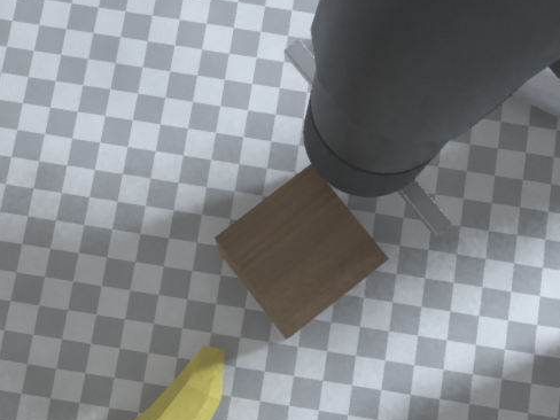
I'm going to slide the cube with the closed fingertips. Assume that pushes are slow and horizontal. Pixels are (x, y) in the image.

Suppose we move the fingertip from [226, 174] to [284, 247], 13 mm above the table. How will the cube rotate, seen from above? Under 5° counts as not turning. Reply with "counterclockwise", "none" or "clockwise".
none
